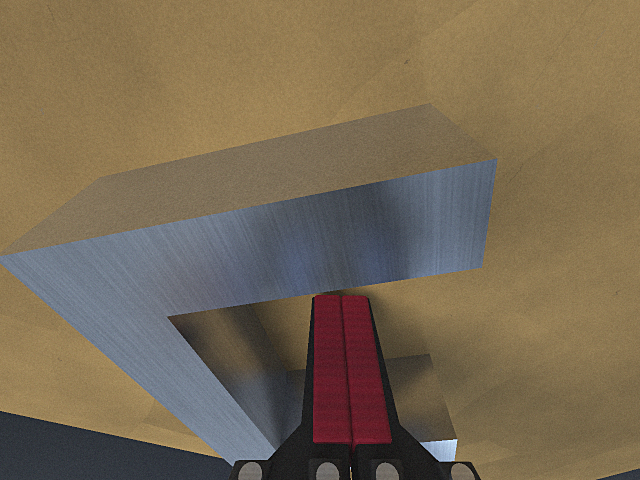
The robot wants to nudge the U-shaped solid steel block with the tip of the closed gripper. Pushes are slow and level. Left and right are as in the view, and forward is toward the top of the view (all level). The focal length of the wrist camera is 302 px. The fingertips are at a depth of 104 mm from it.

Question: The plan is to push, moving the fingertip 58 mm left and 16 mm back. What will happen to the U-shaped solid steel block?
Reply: It slides along with almost no turn.

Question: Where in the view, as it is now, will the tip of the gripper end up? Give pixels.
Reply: (183, 338)

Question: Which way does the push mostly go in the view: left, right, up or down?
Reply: left

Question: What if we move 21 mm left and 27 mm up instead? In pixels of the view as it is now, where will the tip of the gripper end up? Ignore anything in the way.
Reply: (266, 389)
